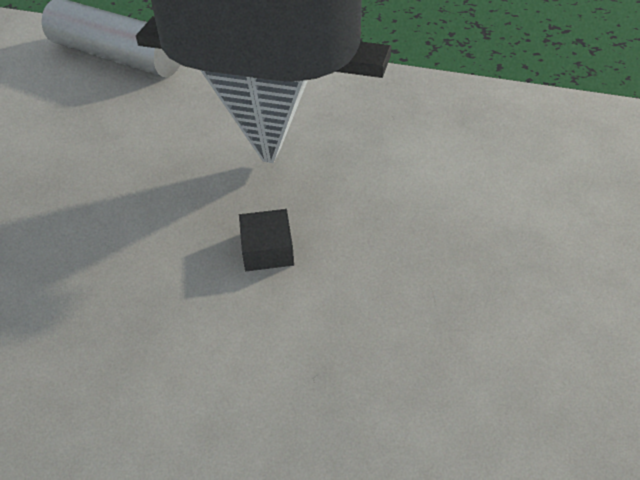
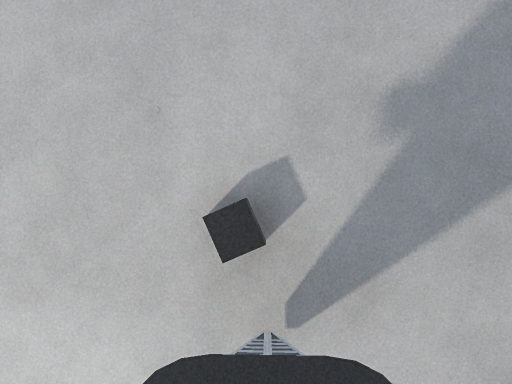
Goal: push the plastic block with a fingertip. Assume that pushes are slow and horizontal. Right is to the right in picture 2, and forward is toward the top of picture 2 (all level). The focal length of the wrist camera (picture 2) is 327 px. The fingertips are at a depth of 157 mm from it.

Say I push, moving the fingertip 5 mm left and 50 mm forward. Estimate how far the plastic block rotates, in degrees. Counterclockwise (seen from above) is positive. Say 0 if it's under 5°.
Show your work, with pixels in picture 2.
The push goes from (267, 344) to (256, 240).
In picture 2, it goes mostly up.
The center of mass is at (235, 229).
The push's line passes right of the center of mass.
Pushing up, right of the center of mass, turns it counterclockwise.
Answer: 28
